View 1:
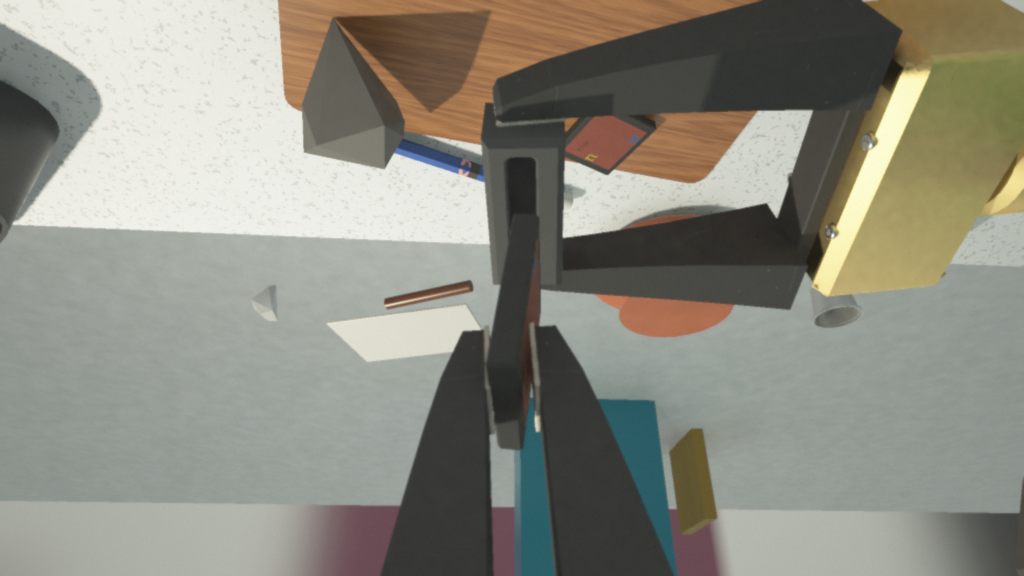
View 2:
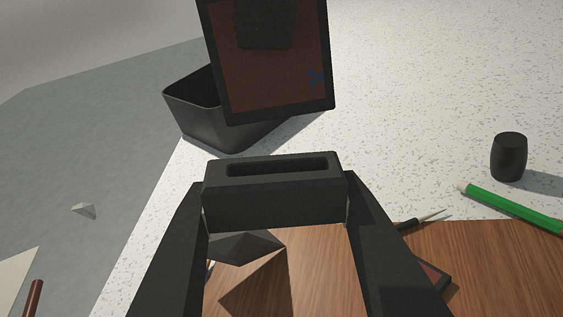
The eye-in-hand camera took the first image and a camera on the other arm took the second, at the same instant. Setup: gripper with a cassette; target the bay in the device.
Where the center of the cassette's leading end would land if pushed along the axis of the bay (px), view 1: [529, 212]
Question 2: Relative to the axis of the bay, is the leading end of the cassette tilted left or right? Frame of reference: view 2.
Right
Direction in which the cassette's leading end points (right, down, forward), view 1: [0.13, -0.77, 0.63]
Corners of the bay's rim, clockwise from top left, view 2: [228, 164], [327, 157], [330, 168], [226, 176]
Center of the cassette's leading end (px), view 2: [280, 115]
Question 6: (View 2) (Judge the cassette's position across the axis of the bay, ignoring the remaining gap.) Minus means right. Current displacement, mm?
-2.0 mm
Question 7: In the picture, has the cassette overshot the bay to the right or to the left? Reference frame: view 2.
It has overshot to the right.
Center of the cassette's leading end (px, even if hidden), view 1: [528, 265]
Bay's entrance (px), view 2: [278, 166]
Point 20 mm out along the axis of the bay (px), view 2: [275, 121]
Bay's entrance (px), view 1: [522, 217]
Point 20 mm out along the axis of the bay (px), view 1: [521, 262]
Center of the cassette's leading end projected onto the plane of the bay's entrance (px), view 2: [283, 168]
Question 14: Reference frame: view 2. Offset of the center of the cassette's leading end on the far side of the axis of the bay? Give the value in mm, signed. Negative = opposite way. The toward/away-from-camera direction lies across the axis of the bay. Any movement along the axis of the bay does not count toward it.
-2.0
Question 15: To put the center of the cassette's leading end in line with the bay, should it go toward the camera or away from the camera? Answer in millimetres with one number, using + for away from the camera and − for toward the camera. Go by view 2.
2.0
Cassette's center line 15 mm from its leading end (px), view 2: [273, 74]
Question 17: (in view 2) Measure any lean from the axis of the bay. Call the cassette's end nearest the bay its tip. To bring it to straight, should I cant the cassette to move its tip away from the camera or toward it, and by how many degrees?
Tip away from the camera, 6°
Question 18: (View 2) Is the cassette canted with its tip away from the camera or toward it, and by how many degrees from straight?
Tip toward the camera, 6°
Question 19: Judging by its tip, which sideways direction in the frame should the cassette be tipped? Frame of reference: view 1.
Left
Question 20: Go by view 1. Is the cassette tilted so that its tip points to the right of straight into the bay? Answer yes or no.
yes
